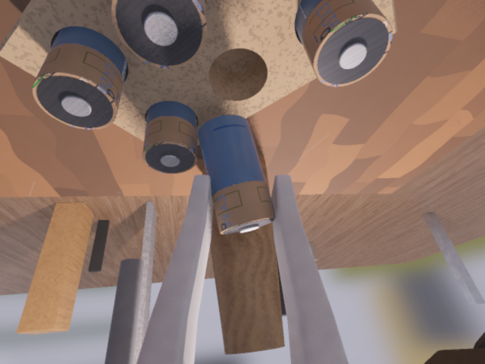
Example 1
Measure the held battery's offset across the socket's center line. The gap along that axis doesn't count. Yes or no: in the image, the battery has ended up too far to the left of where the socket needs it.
Yes
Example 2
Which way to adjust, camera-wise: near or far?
Near.
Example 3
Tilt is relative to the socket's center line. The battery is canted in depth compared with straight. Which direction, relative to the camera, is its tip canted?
Toward the camera
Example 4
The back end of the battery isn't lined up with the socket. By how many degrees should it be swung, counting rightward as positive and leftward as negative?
-7°
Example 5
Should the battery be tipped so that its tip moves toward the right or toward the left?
Its tip should move toward the right.
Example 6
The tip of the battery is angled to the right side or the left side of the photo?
It is angled to the left side.
